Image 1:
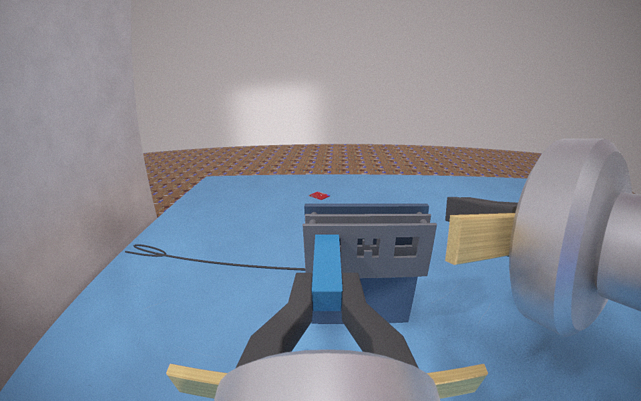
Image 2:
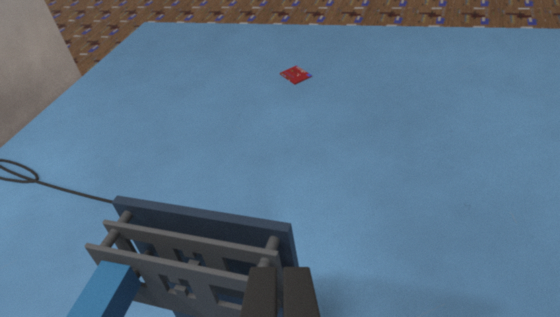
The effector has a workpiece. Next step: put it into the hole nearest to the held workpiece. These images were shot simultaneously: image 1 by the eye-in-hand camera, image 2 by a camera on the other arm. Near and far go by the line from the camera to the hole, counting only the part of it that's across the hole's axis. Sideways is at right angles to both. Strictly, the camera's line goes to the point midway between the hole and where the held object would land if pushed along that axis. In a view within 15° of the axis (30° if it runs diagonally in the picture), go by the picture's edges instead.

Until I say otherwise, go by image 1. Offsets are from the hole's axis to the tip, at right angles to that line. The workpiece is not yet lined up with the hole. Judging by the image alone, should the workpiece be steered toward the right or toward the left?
Toward the right

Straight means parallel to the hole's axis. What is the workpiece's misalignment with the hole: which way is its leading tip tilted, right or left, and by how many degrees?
Left, 2.1 degrees

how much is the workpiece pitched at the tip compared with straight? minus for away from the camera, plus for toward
+2.3°

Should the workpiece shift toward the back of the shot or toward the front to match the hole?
Toward the back
